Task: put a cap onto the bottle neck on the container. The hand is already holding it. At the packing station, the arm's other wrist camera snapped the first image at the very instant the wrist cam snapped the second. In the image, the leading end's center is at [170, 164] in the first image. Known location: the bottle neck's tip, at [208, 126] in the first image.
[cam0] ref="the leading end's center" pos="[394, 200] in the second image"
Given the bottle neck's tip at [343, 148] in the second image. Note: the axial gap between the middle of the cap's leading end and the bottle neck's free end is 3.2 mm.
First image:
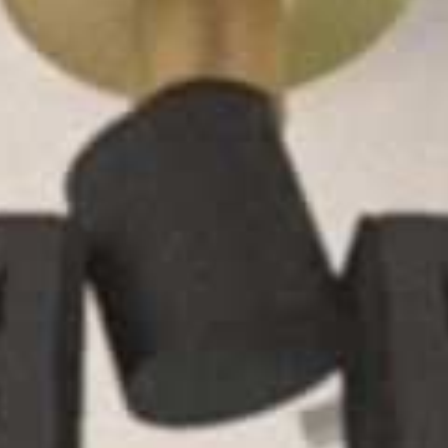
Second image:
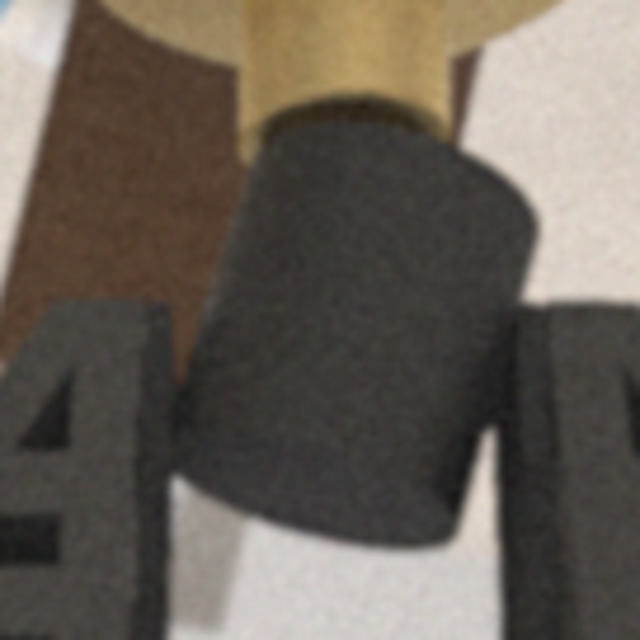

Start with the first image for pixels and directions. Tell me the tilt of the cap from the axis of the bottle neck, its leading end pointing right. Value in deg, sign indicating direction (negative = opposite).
-16
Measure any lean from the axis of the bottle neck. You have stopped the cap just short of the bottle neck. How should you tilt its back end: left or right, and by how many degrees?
Left, 16°
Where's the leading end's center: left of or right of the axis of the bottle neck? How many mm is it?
Left, 2.7 mm
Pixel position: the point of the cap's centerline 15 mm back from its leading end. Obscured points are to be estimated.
[231, 344]
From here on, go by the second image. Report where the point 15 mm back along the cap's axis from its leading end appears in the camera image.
[318, 456]
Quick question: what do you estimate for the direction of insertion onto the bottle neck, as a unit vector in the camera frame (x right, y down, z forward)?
[0.03, -0.97, 0.26]
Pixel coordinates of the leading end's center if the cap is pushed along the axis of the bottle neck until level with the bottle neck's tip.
[393, 147]
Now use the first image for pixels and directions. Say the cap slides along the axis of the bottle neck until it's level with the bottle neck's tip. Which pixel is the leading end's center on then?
[170, 127]
